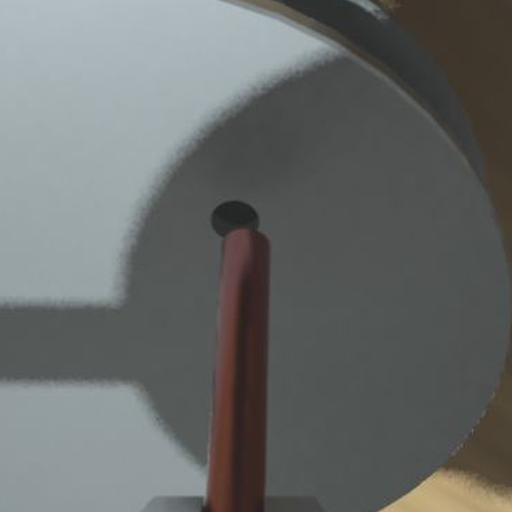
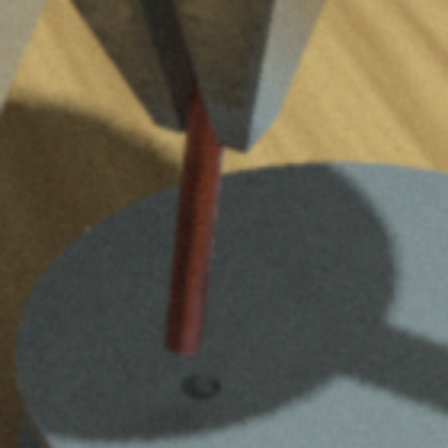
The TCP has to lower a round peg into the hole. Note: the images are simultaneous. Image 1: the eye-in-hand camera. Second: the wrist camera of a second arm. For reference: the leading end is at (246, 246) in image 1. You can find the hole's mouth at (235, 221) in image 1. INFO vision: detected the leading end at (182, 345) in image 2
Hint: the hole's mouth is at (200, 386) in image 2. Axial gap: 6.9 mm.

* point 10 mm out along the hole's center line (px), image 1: (228, 283)
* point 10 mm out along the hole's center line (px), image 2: (202, 320)
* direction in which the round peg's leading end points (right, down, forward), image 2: [-0.08, 0.86, 0.50]

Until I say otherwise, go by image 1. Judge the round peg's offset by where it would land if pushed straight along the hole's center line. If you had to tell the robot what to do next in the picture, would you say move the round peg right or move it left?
I'd say move it left.

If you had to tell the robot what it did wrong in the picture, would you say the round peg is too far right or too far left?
I'd say it's too far right.

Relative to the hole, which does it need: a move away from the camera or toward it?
away

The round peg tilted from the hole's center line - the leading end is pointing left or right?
left
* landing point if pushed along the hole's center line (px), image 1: (249, 205)

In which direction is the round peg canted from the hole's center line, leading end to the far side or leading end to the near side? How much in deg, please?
10° to the near side
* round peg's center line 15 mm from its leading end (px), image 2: (194, 231)
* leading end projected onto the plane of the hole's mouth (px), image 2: (181, 390)

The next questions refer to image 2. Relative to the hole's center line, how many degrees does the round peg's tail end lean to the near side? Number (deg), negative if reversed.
-9

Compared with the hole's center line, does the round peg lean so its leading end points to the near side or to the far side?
near side
